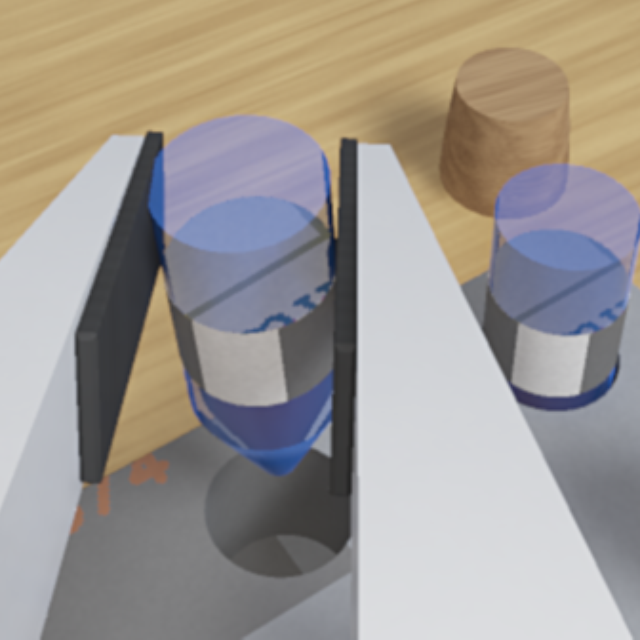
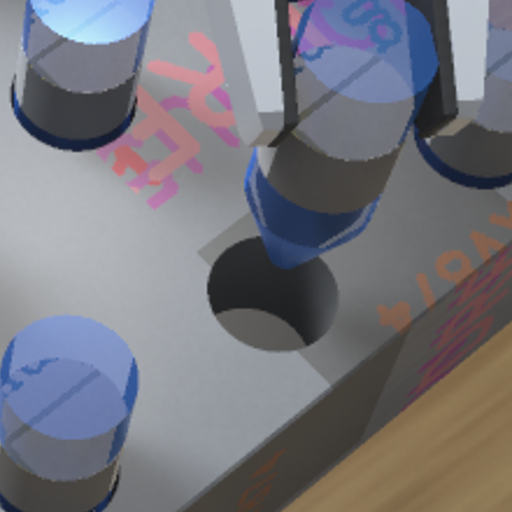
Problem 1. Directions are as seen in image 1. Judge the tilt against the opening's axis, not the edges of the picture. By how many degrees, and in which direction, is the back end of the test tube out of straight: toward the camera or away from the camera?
2°, toward the camera
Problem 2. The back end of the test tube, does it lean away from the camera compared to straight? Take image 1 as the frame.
No
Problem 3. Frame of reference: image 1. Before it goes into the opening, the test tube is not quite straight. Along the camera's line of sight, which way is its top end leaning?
Toward the camera
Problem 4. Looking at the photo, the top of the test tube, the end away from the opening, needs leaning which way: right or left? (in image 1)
right
